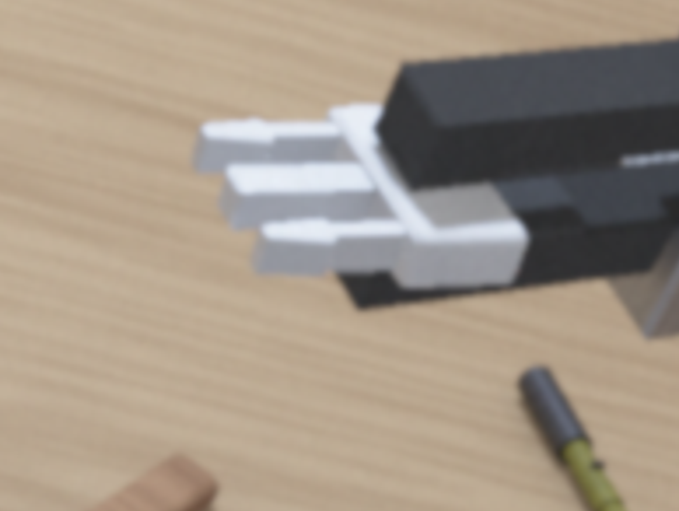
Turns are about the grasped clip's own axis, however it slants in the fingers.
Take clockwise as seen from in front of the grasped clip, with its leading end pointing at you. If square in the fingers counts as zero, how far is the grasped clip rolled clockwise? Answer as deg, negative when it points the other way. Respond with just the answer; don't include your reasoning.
-9
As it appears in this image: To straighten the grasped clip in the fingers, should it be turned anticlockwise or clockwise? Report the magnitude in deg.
Clockwise, 9°
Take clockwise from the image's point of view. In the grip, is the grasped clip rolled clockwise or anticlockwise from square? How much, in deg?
Anticlockwise, 9°
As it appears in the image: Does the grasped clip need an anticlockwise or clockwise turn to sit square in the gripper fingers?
Clockwise
